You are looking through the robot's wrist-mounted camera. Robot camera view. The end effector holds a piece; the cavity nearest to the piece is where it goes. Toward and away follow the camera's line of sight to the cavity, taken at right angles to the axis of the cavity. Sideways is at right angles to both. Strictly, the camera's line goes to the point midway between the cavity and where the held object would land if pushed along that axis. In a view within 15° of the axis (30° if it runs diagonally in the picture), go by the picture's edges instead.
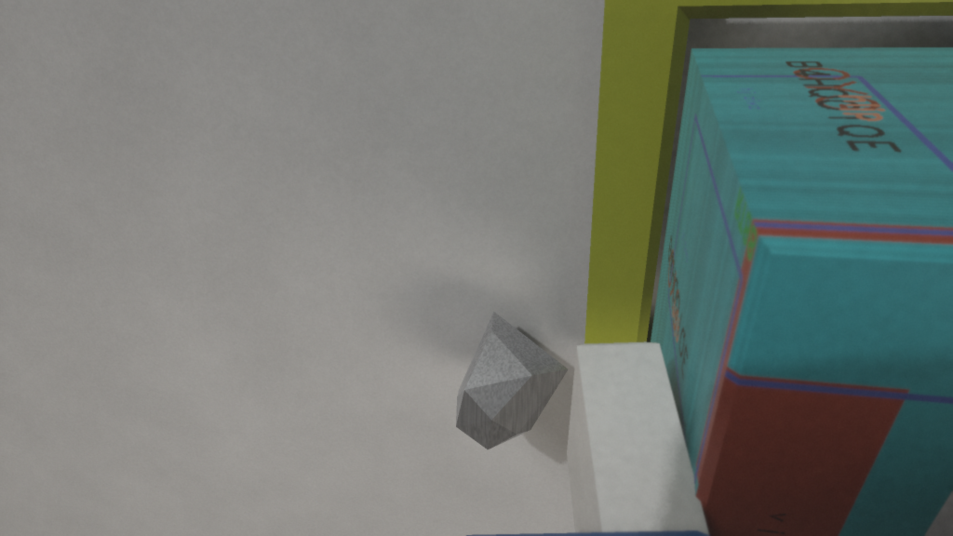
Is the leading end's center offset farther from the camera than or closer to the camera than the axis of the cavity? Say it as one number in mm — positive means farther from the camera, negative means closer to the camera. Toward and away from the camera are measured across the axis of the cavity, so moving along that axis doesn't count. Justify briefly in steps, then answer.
Leading end at (800, 280), cavity at (790, 228)
Gap along the axis ≈ 19.1 mm
Pushed straight in, it lands at (770, 209)
Its miss has a component of 24.8 px closer to the camera
Scale that way ≈ 5.39 px/mm
Offset = 24.8 / 5.39 = 4.6 mm
Final answer: -4.6
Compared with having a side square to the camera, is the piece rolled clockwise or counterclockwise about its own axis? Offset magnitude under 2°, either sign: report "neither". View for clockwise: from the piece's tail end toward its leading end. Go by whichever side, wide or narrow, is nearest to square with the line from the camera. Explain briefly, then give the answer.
Across its leading end, its midline runs from (665, 272) to (945, 288)
Square to the camera, that would run from (673, 320) to (951, 231)
So it's rolled about 29° clockwise
Final answer: clockwise
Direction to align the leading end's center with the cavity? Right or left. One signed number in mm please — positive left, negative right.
-1.5
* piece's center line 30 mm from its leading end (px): (879, 469)
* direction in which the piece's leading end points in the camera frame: [0.18, -0.57, 0.80]
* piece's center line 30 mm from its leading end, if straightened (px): (879, 469)
